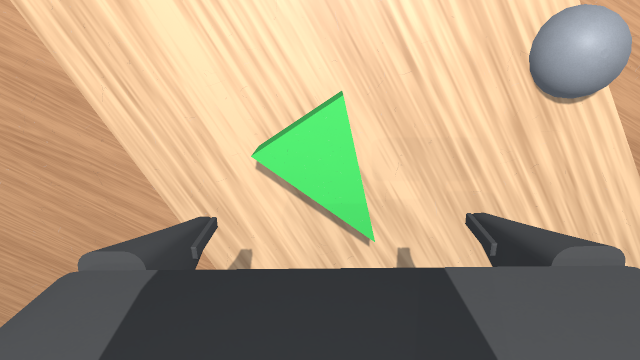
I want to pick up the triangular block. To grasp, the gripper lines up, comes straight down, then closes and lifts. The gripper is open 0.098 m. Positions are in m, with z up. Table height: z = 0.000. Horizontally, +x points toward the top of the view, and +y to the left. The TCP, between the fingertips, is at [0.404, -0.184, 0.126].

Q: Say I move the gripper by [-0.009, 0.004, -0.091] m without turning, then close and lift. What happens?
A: The fingers miss it, and close on air.

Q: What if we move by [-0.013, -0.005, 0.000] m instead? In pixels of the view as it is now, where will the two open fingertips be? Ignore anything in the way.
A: [232, 250] and [474, 247]

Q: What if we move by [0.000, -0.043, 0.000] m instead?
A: [325, 222] and [577, 219]
